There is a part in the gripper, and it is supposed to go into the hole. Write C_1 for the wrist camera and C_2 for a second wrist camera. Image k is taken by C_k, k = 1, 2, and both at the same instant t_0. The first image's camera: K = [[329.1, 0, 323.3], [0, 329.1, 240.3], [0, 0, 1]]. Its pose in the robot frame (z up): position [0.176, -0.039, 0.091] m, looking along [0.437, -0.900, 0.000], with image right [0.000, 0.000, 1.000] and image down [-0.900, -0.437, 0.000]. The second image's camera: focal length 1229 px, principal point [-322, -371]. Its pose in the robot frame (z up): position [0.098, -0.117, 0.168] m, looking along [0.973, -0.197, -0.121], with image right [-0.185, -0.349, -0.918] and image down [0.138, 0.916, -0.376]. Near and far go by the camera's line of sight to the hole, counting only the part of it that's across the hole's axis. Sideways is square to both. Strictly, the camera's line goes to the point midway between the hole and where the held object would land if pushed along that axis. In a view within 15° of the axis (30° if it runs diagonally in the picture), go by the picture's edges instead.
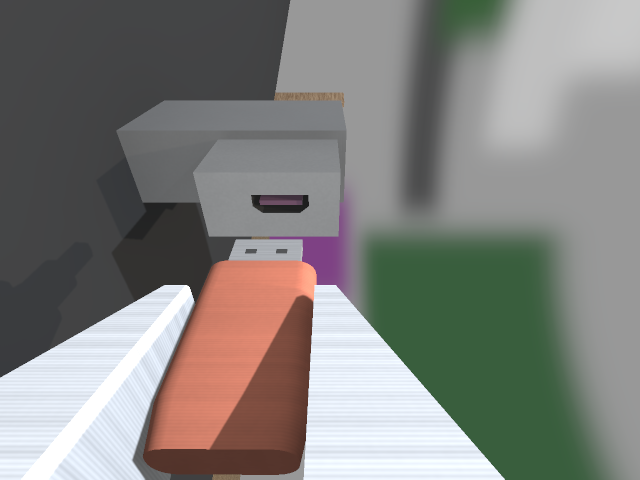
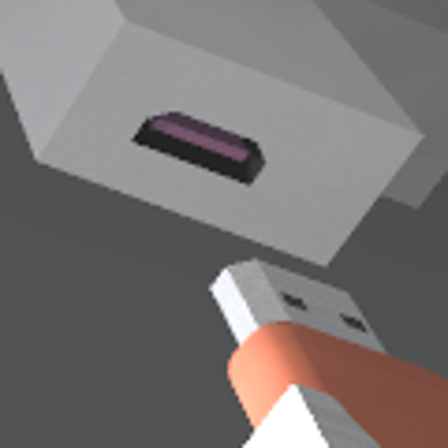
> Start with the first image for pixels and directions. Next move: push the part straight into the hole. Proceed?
Yes. It's lined up and straight, so slide it straight in.
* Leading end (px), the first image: [270, 247]
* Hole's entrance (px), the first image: [280, 204]
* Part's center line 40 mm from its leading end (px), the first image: [224, 454]
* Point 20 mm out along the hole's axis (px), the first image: [270, 251]
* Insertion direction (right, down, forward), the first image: [0.00, -0.59, 0.81]
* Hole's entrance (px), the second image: [203, 145]
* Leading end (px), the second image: [287, 291]
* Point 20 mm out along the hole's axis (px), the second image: [292, 300]
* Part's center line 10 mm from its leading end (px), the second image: [344, 388]
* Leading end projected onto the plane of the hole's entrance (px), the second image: [204, 147]
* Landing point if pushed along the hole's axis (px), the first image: [279, 203]
